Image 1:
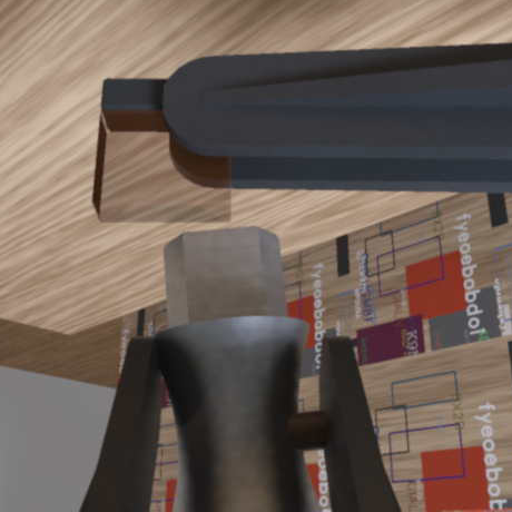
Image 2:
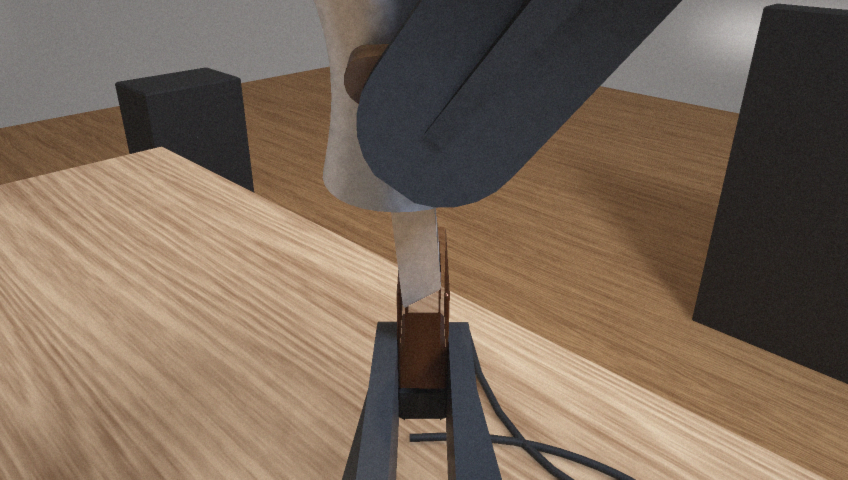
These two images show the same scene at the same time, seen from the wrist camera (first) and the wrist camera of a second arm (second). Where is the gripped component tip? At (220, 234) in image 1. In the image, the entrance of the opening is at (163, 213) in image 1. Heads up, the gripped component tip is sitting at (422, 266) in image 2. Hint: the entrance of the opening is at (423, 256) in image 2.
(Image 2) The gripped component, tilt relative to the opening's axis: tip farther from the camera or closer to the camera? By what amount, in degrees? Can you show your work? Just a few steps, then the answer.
Tip at (422, 266)
30 mm back along its center line: (405, 103)
If it were straight, that would be at (423, 96)
The difference has a component of 5.1 px closer to the camera
At about 1.83 px/mm, that's 5.1 / 1.83 = 2.8 mm
Its tail end leans asin(2.8 / 30) = 5° that way, so its tip points farther from the camera
Final answer: Farther, 5°
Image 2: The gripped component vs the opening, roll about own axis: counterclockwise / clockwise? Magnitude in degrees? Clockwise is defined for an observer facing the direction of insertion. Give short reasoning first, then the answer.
Across its tip, its midline runs from (405, 267) to (439, 265)
Matched to the opening, that would run from (405, 267) to (439, 265)
So it's rolled about 0°
Final answer: 0°
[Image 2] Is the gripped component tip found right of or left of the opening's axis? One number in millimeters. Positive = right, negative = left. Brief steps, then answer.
Tip at (422, 266), opening at (423, 256)
Gap along the axis ≈ 4.4 mm
Pushed straight in, it lands at (422, 288)
Its miss has a component of 1.0 px left
Scale that way ≈ 5.4 px/mm
Offset = 1.0 / 5.4 = 0.2 mm
Final answer: -0.2
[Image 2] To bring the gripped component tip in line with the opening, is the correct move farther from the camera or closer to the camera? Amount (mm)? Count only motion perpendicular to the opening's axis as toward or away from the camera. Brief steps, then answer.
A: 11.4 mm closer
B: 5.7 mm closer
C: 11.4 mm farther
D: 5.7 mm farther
Image 2: tip at (422, 266), opening at (423, 256)
Image 1: tip at (220, 234), opening at (163, 213)
Let g be the gap along the axis, d the offset away from image 2's camera, and s the offset to the right in image 2
s ≈ -0.2 mm
In image 2 it looks -1.7 mm out along the axis: 0.87 g + 0.49 d = -1.7
In image 1 it looks 11.3 mm across the axis (right is positive): -0.99 d - 0.12 s = 11.3
Solving: g = 4.5 mm, d = -11.4 mm
Final answer: C
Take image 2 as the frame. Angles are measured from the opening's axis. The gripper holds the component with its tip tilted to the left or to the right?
The tip is tilted to the right.
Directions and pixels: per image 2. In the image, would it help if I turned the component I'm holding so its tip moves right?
No
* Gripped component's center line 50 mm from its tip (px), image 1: (244, 503)
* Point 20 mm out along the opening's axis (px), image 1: (158, 309)
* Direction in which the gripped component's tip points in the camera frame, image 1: [-0.10, -0.94, 0.32]
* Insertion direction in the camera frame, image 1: [0.00, -0.91, 0.40]
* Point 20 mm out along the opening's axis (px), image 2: (424, 159)
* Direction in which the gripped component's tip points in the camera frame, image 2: [0.08, 0.83, 0.54]
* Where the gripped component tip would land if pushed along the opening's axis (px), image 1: (220, 213)
